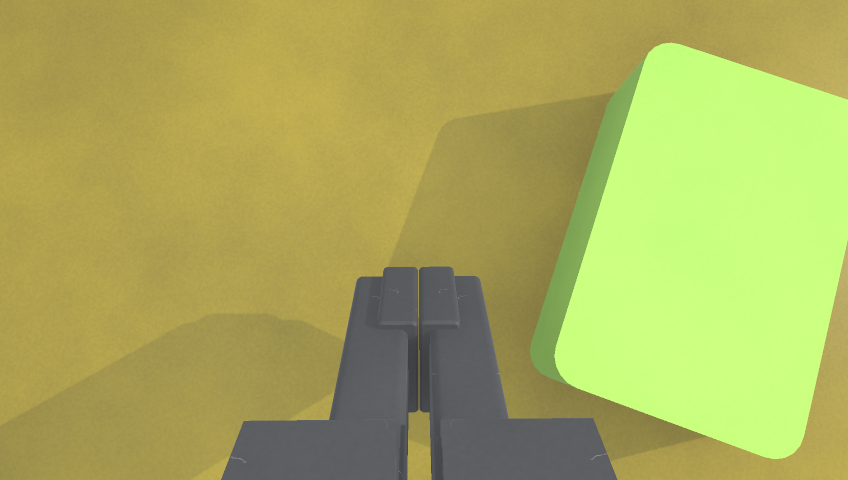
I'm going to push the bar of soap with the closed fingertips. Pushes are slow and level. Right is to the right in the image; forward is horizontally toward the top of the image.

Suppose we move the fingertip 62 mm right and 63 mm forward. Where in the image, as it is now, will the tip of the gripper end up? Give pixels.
[667, 54]

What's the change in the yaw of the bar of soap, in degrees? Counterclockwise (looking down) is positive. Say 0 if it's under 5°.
-16
